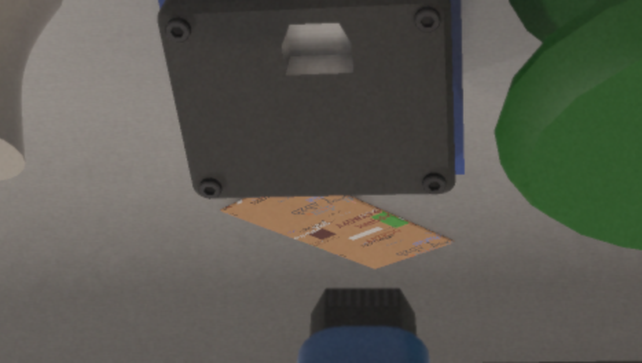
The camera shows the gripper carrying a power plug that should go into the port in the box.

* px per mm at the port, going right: 4.2
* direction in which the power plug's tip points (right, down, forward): [0.02, -0.48, 0.88]
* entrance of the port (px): (316, 49)
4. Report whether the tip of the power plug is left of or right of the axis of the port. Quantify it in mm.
right, 14.9 mm
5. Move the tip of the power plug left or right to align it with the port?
left
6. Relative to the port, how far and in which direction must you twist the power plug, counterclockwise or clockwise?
Twist it 3.7° counterclockwise.
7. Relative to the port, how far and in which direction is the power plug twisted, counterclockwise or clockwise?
It's twisted 3.7° clockwise.
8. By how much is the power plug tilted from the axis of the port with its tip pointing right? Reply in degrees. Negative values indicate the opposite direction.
-3.2
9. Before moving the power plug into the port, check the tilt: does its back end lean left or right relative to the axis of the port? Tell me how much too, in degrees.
right, 3.2 deg
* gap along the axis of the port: 78.2 mm
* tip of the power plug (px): (363, 318)
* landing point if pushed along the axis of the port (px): (378, 60)
